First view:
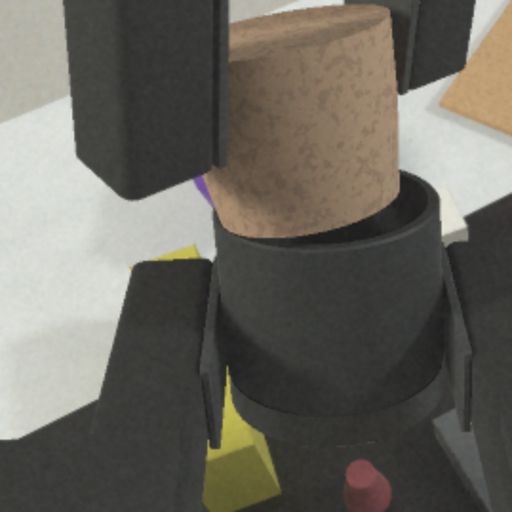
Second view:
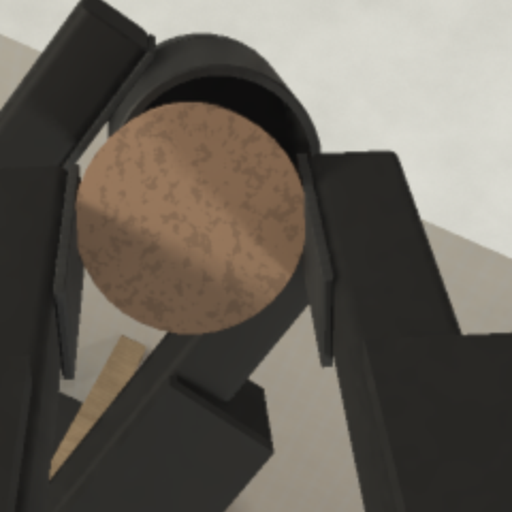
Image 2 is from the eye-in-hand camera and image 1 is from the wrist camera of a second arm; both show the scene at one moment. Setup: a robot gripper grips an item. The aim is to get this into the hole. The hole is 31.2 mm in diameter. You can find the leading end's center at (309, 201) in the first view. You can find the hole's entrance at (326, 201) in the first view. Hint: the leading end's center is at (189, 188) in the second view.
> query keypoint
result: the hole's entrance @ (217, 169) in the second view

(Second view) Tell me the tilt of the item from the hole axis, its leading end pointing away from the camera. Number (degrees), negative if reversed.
+7

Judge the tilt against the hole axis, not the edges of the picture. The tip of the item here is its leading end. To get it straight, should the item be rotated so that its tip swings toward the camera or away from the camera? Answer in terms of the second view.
Toward the camera

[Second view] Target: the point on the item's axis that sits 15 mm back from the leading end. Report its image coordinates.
(190, 206)

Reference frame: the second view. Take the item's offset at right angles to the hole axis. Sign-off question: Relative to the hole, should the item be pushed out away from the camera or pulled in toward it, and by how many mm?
In toward the camera, 0.9 mm

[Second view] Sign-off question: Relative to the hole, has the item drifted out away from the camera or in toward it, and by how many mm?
Out away from the camera, 0.9 mm

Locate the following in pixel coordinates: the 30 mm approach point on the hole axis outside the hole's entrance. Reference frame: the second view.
(239, 228)

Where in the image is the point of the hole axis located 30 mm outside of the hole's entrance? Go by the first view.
(314, 6)

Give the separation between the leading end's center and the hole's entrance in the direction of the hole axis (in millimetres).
2.1

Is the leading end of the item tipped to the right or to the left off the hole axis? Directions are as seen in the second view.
Right

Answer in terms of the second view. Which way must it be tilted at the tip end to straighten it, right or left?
left

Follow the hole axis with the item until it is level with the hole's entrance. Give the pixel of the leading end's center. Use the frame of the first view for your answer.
(310, 214)

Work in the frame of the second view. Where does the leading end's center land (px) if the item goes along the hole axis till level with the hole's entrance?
(188, 184)

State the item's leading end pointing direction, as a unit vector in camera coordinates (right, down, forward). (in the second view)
[-0.01, -0.08, 1.00]

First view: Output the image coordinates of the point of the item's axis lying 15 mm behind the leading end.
(290, 104)

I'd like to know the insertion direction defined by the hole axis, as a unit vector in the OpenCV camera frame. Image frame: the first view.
[0.05, 0.93, 0.36]

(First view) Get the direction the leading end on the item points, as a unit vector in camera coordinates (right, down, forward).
[0.17, 0.93, 0.31]

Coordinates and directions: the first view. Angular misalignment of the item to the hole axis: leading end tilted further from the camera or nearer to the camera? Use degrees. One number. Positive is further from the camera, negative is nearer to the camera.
-3

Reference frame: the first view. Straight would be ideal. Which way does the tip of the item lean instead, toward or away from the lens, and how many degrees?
Toward the lens, 3°
